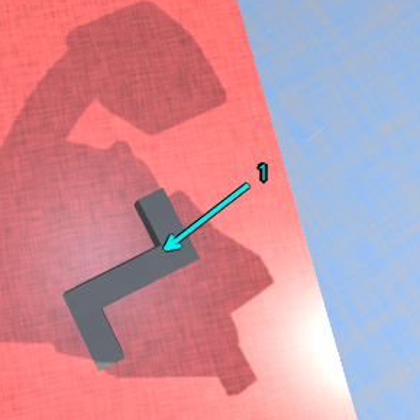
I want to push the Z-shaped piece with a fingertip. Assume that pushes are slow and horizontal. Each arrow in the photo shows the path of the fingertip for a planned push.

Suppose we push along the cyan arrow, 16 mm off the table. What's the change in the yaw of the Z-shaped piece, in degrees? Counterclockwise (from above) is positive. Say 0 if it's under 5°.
0

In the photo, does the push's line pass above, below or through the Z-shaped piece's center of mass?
Through it

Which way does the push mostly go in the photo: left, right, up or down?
left

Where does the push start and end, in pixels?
From (247, 185) to (166, 248)
